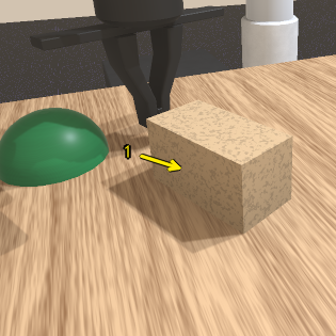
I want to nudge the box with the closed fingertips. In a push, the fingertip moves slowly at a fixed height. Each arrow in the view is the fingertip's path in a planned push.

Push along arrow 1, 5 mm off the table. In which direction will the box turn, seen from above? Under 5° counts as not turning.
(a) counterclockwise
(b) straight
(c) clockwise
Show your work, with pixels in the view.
The push goes from (141, 156) to (178, 167).
In the view, it goes mostly right.
The center of mass is at (218, 158). Projected to the push's height, it's at (219, 180).
The push's line passes through the center of mass.
Pushing right, through the center of mass, slides it with almost no turn.
Answer: b
